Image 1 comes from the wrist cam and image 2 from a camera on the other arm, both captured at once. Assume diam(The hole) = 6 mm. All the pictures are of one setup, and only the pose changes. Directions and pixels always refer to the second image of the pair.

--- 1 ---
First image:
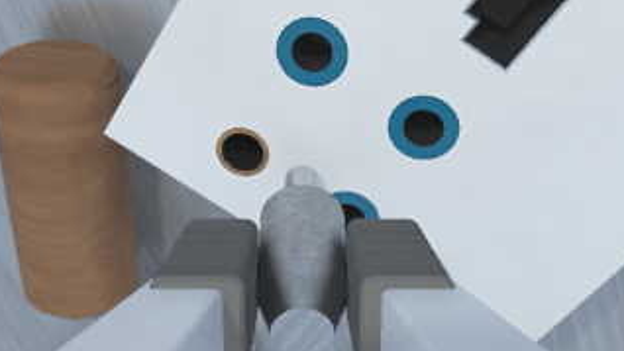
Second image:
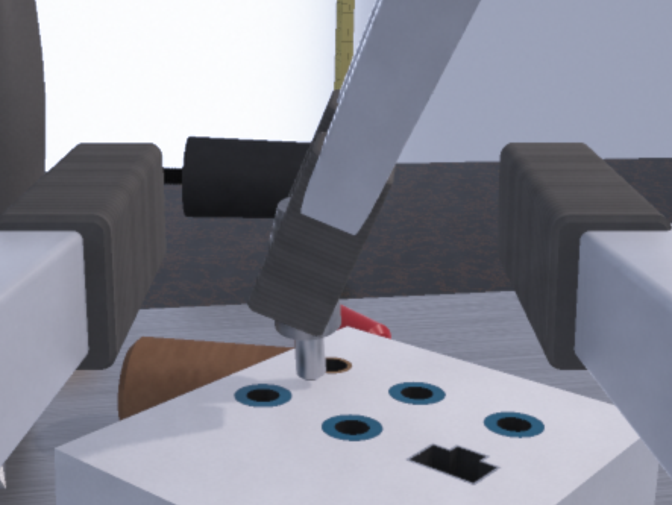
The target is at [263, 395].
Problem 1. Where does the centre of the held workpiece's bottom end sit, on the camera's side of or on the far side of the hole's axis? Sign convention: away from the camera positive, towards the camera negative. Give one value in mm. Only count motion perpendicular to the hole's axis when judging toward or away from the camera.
5.8
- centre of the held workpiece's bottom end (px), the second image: [311, 375]
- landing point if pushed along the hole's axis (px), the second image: [311, 383]
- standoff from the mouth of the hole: 1.7 mm

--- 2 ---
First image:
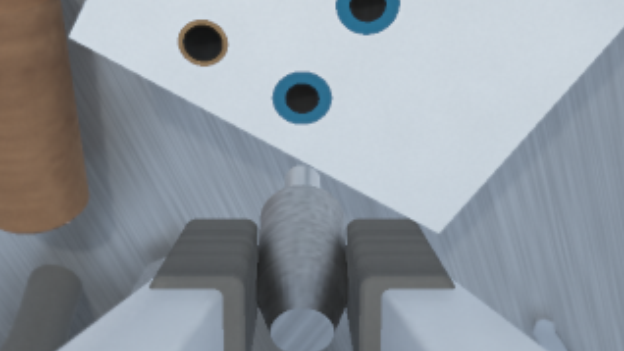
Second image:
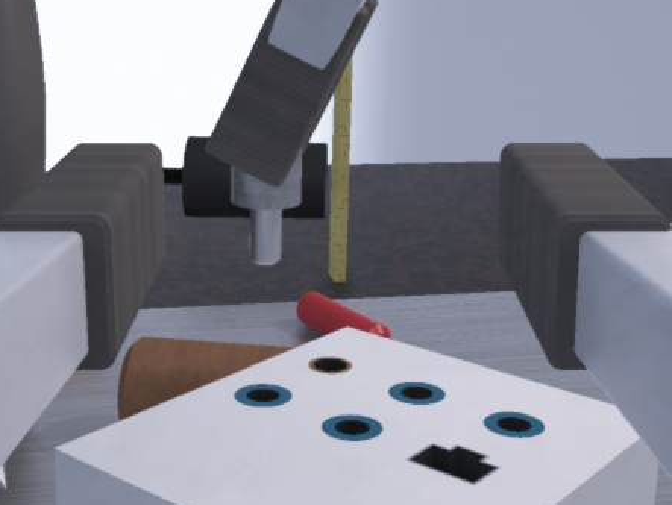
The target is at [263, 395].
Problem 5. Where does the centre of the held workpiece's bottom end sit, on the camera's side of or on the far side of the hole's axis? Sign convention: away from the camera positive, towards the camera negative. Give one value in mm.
0.0
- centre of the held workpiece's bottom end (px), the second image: [265, 262]
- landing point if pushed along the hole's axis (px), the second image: [263, 395]
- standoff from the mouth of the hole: 25.1 mm
